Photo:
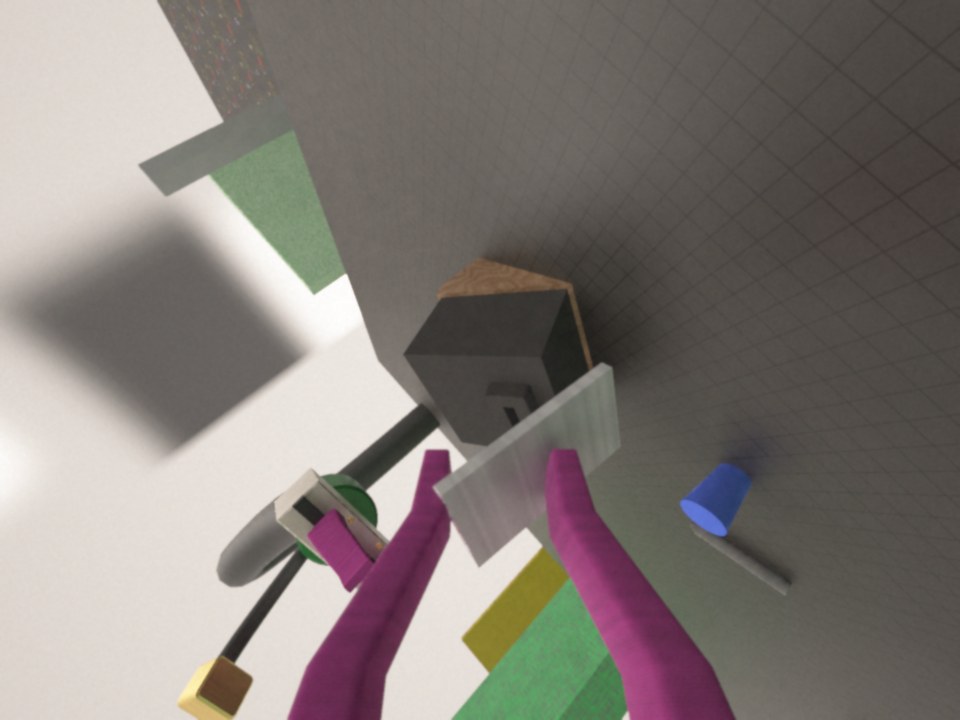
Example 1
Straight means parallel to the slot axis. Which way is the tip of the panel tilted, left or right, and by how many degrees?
Right, 30.9 degrees

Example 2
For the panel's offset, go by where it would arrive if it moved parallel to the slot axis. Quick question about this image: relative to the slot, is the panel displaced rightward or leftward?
It's displaced rightward.

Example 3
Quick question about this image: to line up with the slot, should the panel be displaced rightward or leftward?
It should be displaced leftward.

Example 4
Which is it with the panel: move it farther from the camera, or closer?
Move it farther from the camera, 50.1 mm.

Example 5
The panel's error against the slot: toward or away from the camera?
Toward

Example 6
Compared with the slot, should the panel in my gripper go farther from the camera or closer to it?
It should go farther from the camera.

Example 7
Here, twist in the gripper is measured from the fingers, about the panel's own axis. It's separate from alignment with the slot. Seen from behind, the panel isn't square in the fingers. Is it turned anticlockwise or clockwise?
anticlockwise

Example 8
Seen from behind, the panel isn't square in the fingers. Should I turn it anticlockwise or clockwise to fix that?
clockwise

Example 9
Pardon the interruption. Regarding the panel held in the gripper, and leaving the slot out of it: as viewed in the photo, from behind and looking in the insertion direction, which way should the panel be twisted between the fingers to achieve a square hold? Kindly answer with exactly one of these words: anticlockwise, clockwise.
clockwise

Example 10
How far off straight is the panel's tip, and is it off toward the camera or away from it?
4.3°, toward the camera

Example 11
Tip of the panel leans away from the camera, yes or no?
No

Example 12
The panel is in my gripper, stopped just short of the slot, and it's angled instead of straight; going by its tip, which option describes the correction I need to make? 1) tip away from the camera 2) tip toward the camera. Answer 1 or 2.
1
